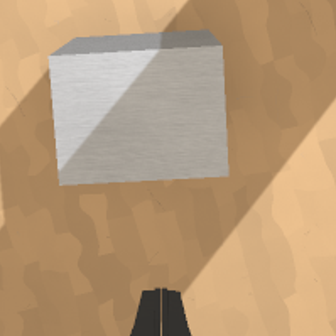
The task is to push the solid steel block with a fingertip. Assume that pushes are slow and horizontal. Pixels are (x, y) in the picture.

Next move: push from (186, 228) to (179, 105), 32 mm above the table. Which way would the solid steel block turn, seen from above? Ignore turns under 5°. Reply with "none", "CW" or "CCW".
CCW

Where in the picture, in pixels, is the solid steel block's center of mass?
(142, 98)
